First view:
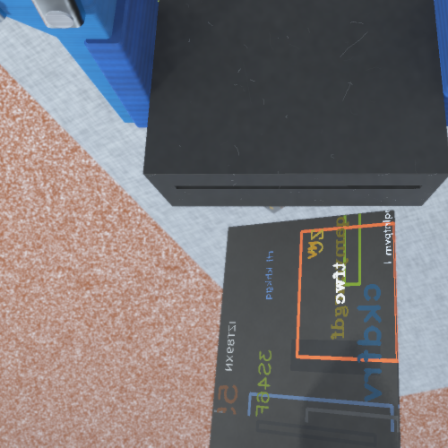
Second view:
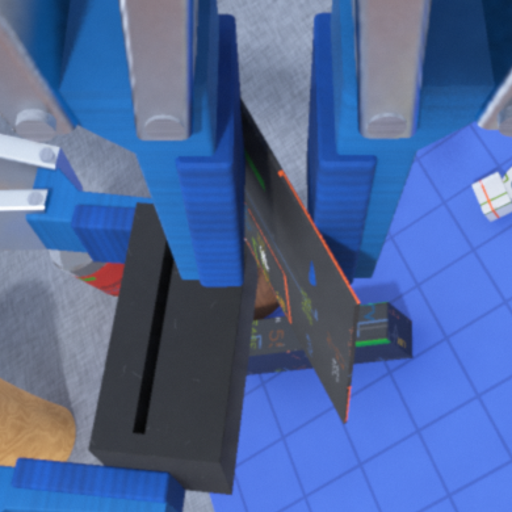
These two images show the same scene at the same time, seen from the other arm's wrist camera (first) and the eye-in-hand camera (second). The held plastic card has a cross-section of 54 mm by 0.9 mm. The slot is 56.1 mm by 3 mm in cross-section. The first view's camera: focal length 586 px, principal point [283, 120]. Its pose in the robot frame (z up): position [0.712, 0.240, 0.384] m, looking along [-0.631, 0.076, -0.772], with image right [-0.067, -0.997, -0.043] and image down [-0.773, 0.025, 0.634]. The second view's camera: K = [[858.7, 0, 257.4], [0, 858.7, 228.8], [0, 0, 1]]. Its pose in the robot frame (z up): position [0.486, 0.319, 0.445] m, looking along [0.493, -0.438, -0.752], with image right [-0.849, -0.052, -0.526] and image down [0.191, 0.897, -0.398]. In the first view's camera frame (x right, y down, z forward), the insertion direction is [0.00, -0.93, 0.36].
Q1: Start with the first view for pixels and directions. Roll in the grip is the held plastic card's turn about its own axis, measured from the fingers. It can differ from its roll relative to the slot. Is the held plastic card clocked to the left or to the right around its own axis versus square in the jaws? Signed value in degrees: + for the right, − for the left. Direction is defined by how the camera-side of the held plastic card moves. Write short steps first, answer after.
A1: Across its tip, its midline runs from [232, 226] to [388, 210]
Square in the fingers, that would run from [215, 217] to [397, 220]
So it's rolled about 26° to the left
=> -26
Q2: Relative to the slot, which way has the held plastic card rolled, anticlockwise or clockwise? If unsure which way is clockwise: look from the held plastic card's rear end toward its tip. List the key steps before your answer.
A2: Across its tip, its midline runs from [232, 226] to [388, 210]
Matched to the slot, that would run from [213, 215] to [396, 223]
So it's rolled about 33° anticlockwise
=> anticlockwise
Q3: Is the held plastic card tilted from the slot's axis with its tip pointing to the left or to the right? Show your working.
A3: Tip at [304, 219]
50 mm back along its center line: [297, 418]
If it were straight, that would be at [306, 418]
The difference has a component of 8.9 px to the left
At about 4.02 px/mm, that's 8.9 / 4.02 = 2.2 mm
Its rear end leans asin(2.2 / 50) = 3° that way, so its tip points to the right
=> right
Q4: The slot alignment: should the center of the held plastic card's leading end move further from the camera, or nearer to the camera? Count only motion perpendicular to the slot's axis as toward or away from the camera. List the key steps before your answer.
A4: The first view: tip at [304, 219], slot at [297, 187]
The second view: tip at [291, 324], slot at [158, 320]
Let g be the gap along the axis, d the offset away from the first view's camera, and s the offset to the right in the first view
s ≈ 1.6 mm
In the first view it looks 8.9 mm out along the axis: 0.97 g + 0.25 d = 8.9
In the second view it looks 29.5 mm across the axis (right is positive): 0.87 d + 0.49 s = 29.5
Solving: g = 0.7 mm, d = 33.0 mm
=> nearer
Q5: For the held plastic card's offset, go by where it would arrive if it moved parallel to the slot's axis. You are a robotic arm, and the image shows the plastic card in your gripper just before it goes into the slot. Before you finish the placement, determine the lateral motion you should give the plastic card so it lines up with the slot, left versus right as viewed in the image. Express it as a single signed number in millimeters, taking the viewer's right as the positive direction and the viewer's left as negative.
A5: -1.6 mm
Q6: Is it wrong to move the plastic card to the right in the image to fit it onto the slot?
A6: Yes
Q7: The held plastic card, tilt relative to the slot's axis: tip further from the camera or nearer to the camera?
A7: further
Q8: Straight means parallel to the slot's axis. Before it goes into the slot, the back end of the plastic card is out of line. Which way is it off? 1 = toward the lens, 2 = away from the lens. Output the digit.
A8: 1
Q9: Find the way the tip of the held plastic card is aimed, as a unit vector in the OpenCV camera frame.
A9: [0.05, -0.92, 0.39]
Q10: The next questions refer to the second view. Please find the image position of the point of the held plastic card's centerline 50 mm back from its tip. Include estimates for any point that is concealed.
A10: [282, 245]
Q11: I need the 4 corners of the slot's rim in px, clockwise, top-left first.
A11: [169, 218], [180, 219], [144, 434], [132, 433]
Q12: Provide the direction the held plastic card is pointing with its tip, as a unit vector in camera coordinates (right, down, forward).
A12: [0.07, 0.40, 0.91]
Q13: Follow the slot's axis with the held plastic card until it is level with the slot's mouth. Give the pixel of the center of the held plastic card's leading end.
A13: [291, 325]
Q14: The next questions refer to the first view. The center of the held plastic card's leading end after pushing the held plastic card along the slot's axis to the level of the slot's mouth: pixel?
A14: [304, 216]
